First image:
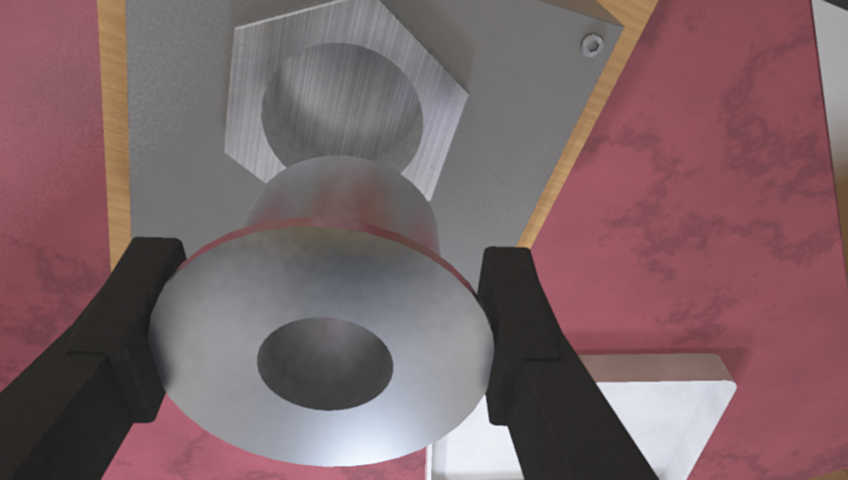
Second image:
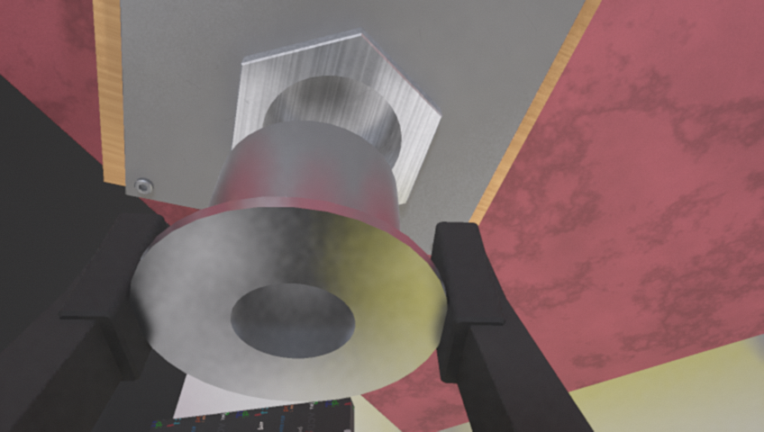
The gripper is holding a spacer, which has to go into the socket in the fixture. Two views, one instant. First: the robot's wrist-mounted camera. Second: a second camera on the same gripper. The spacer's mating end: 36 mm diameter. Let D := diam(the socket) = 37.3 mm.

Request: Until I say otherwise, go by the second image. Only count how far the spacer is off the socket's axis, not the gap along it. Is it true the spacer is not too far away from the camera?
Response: Yes
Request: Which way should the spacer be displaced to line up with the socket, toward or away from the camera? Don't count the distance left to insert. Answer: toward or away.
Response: away
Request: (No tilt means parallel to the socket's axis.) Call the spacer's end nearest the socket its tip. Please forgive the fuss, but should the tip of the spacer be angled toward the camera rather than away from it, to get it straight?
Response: No
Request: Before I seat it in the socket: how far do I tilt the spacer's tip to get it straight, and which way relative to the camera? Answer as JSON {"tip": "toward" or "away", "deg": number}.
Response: {"tip": "away", "deg": 2}
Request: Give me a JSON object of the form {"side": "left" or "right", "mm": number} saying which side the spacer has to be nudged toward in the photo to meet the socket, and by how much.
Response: {"side": "right", "mm": 3.8}
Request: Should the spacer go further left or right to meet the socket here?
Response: right
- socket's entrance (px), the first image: [343, 124]
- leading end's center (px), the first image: [344, 241]
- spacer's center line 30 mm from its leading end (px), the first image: [327, 359]
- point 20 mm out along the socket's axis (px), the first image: [334, 166]
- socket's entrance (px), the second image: [332, 141]
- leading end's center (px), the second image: [309, 197]
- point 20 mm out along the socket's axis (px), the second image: [328, 185]
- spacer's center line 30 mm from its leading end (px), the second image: [294, 316]
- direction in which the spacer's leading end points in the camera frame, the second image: [-0.03, -0.66, 0.75]
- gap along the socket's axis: 34.9 mm
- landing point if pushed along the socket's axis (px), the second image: [320, 115]
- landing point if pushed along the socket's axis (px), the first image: [356, 153]
